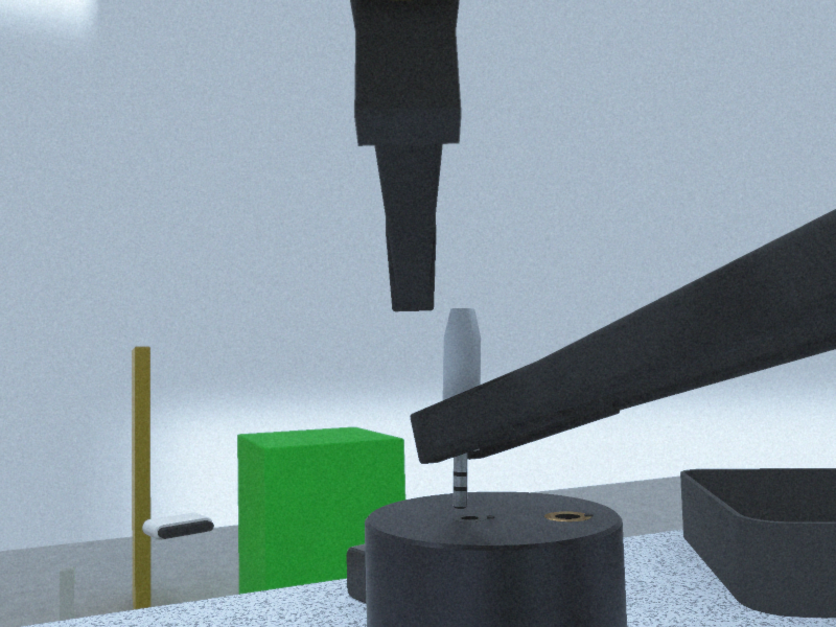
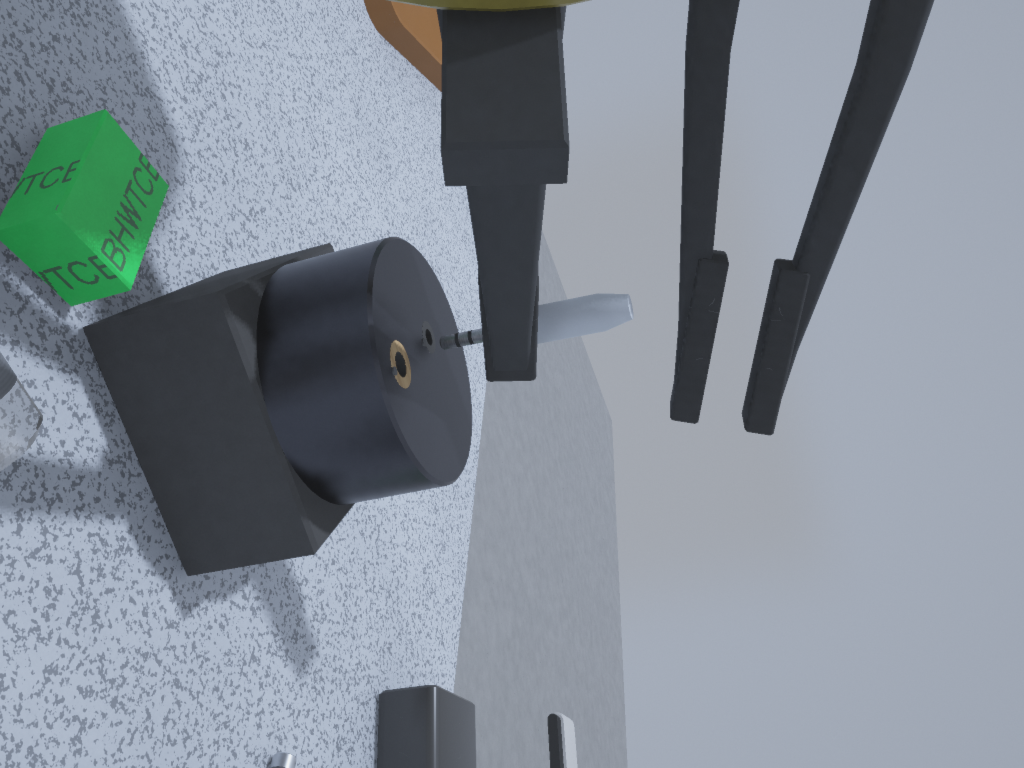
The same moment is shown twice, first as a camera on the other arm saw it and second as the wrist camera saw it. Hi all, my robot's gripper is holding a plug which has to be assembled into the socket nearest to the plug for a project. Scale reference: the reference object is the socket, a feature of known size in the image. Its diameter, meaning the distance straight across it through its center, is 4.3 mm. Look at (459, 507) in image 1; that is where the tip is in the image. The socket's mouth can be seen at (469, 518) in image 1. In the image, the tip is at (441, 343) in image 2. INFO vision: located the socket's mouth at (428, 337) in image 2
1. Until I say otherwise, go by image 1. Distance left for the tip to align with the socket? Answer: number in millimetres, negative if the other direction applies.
-2.3
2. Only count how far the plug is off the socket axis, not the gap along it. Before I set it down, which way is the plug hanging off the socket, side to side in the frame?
Left
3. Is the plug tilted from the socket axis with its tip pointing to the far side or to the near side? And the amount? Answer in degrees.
1 degree to the near side
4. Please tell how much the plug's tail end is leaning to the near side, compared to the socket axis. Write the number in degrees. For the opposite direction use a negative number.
-1
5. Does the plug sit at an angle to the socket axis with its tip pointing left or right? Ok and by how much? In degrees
3 degrees left
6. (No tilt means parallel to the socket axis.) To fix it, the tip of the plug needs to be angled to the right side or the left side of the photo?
It needs to be angled to the right side.
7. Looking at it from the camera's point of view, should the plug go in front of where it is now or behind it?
front
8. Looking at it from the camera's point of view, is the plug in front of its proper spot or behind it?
behind
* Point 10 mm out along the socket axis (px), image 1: (468, 475)
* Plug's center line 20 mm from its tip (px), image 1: (461, 424)
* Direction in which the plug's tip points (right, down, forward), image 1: [-0.02, 1.00, -0.09]
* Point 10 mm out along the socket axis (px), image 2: (466, 328)
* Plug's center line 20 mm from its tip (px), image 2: (517, 328)
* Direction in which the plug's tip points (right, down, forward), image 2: [-0.94, 0.16, 0.28]
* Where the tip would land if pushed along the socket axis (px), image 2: (434, 344)
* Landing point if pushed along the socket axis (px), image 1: (460, 516)
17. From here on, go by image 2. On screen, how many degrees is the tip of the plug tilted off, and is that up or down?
2°, up
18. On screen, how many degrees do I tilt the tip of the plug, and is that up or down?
2°, down
